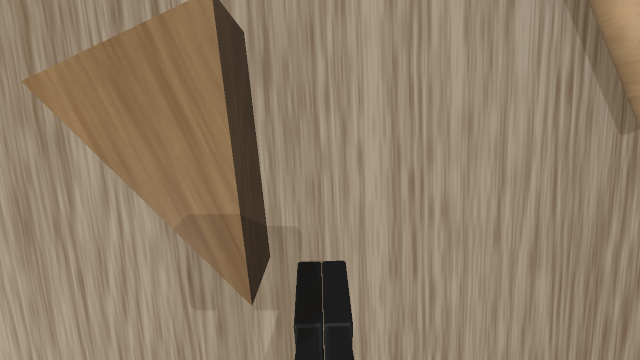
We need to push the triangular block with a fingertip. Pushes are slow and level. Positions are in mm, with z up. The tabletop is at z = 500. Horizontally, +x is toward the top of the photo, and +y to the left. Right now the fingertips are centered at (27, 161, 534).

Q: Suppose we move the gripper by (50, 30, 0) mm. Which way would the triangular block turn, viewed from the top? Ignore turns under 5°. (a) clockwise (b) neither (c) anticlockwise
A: b
